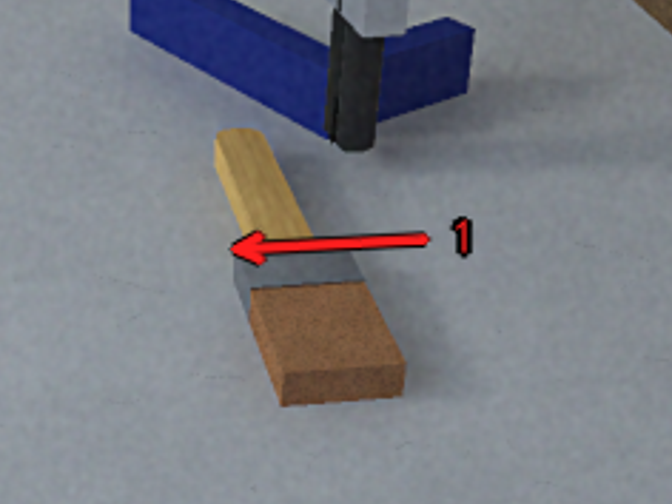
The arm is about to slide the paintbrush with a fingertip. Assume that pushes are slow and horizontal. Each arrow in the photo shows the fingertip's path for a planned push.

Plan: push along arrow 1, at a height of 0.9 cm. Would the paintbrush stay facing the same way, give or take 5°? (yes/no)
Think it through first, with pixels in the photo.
The push goes from (423, 239) to (236, 249).
In the photo, it goes mostly left.
The center of mass is at (290, 264). Projected to the push's height, it's at (290, 257).
The push's line passes above the center of mass.
Pushing left, above the center of mass, turns it counterclockwise.
Answer: no
